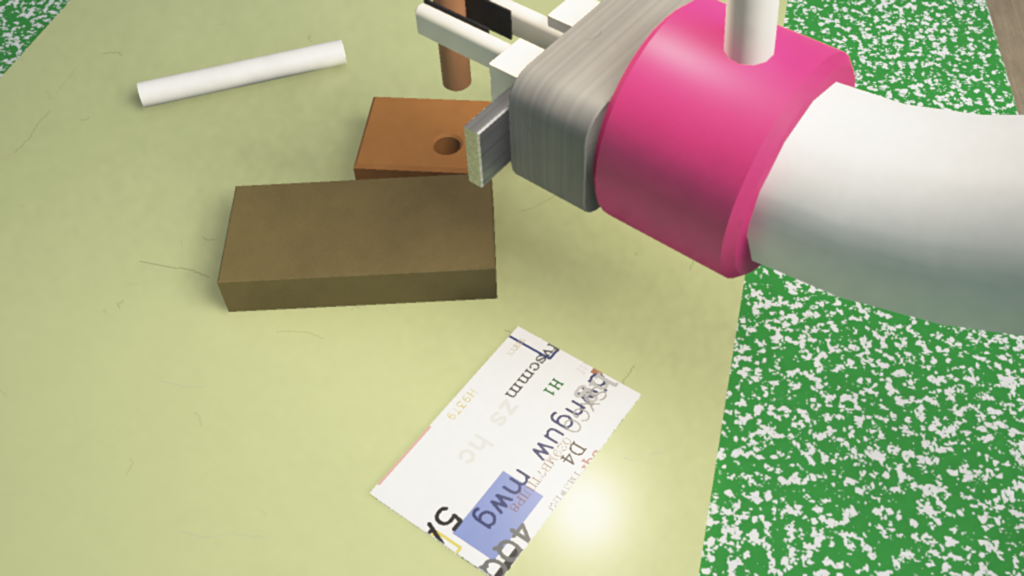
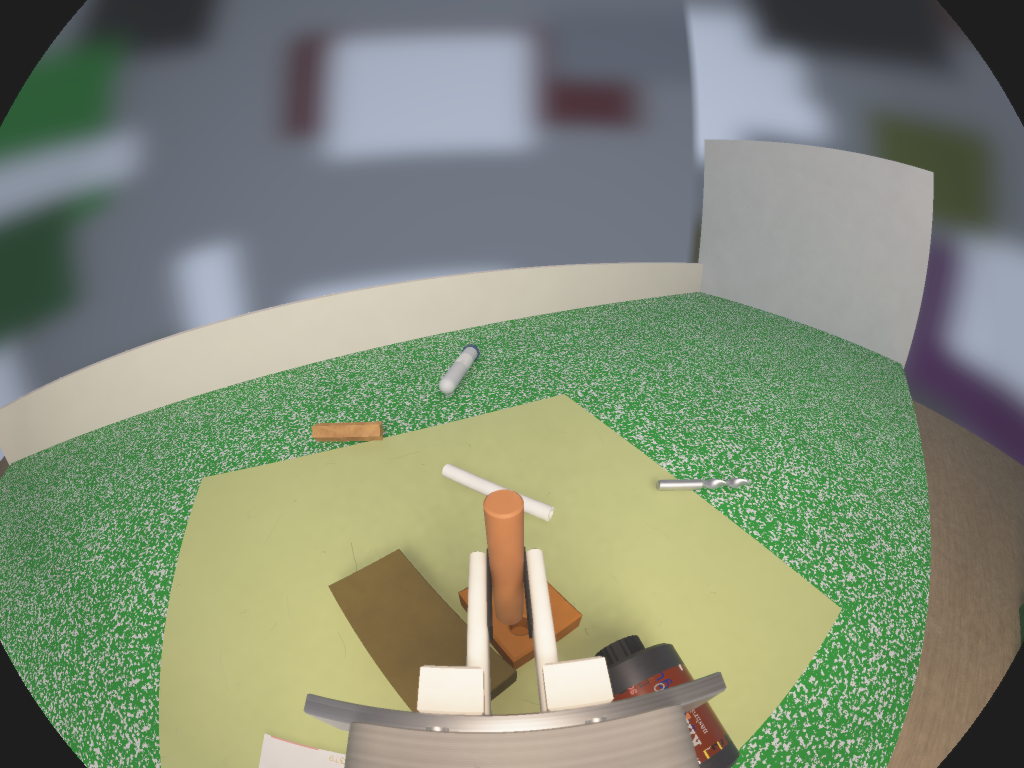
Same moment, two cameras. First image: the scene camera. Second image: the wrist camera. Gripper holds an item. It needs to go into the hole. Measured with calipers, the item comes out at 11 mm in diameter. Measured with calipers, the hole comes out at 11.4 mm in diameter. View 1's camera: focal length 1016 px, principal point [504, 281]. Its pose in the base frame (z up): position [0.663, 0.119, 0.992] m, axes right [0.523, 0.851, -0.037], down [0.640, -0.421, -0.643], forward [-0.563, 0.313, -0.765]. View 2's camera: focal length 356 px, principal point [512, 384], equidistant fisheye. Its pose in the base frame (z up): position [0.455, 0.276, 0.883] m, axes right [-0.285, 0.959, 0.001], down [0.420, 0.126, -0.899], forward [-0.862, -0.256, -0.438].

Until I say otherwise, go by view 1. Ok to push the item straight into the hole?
Not yet. Shift the item 6.4 mm left and 15.1 mm farther from the camera. Then slide it straight in.
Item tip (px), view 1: [457, 82]
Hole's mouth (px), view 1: [446, 144]
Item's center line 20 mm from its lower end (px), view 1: [452, 40]
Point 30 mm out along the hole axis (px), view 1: [440, 87]
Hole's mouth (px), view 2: [520, 624]
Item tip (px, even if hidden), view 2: [509, 614]
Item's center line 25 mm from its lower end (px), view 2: [507, 583]
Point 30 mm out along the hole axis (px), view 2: [521, 598]
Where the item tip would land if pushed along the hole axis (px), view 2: [509, 650]
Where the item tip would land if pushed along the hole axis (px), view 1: [464, 167]

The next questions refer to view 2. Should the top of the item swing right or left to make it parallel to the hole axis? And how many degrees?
1 deg right
